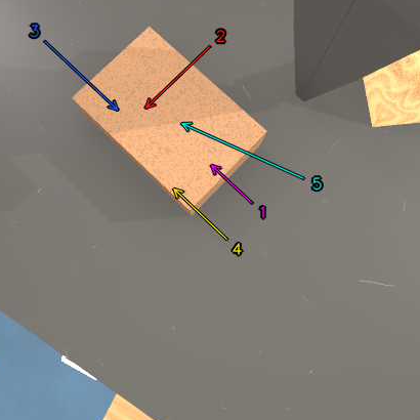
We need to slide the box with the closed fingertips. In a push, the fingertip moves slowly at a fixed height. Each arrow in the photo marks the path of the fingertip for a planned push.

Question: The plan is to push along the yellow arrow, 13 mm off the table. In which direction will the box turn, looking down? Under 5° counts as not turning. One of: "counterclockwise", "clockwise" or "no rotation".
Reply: clockwise
